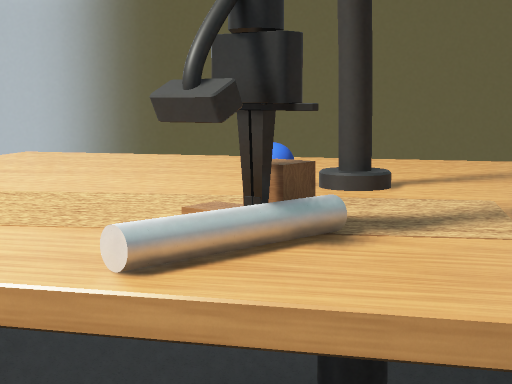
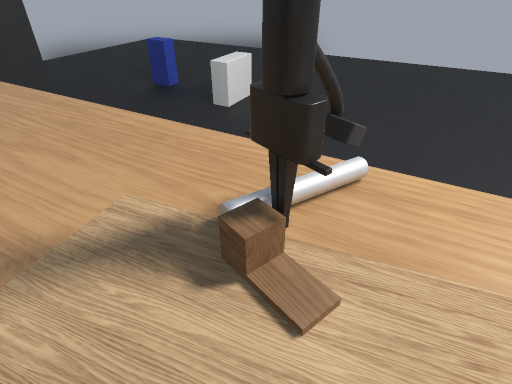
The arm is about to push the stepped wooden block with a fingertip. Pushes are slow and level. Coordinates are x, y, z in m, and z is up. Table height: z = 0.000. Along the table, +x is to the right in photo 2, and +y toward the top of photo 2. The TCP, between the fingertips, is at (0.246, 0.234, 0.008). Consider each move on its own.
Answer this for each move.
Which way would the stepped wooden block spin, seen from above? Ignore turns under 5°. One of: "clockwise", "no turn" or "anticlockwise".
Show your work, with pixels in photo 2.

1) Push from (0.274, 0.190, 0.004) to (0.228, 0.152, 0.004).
Center of mass: (260, 249)
Path: (308, 254) to (265, 283)
Looking along the push, its line passes 0.024 m left of the center of mass.
Pushing on the left turns it clockwise.
Answer: clockwise

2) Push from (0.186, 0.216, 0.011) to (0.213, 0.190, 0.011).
Center of mass: (260, 249)
Path: (227, 234) to (250, 250)
The line of the push goes through the center of mass.
That leaves almost no lever to turn it.
Answer: no turn
